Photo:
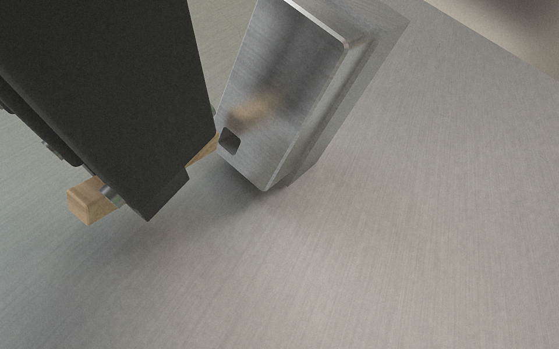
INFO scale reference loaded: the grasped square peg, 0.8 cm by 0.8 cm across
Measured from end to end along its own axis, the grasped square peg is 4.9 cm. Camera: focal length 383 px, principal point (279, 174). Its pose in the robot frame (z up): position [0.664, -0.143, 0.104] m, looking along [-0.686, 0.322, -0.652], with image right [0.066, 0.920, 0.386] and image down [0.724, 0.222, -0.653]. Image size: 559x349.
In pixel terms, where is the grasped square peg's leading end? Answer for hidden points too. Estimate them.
(209, 135)

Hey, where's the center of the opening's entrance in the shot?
(229, 141)

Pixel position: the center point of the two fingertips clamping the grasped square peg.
(142, 178)

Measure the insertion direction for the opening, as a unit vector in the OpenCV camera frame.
[0.54, -0.42, 0.73]

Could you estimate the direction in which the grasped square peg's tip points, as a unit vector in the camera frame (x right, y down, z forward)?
[0.55, -0.44, 0.71]

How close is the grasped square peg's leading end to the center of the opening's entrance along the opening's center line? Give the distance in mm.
6.5 mm

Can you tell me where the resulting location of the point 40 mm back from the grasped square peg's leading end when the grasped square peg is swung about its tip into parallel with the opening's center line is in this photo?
(107, 187)

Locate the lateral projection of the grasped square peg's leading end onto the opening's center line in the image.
(217, 148)

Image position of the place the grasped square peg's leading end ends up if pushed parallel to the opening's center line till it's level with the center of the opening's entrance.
(222, 129)

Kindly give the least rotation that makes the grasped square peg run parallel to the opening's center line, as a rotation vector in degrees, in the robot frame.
[-1, -2, 0]

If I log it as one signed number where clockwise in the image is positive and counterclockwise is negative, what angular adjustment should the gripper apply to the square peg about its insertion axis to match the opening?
7°

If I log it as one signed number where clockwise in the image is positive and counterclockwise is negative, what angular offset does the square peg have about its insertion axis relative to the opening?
-7°

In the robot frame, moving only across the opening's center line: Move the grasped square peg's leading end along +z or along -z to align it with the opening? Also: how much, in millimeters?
-z, 2.1 mm

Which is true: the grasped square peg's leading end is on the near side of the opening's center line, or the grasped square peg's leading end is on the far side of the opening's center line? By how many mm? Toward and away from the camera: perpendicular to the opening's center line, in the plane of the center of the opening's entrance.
far side, 0.4 mm

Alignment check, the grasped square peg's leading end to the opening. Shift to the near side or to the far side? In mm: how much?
near side, 0.4 mm

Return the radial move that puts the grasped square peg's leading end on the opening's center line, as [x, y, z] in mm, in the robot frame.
[2.8, 3.4, -2.1]

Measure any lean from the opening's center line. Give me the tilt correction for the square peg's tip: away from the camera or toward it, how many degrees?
Away from the camera, 2°

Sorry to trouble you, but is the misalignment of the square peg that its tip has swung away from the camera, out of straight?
No

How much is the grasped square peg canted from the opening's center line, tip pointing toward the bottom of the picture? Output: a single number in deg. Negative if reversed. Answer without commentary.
-1

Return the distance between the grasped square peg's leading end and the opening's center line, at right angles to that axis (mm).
4.9 mm
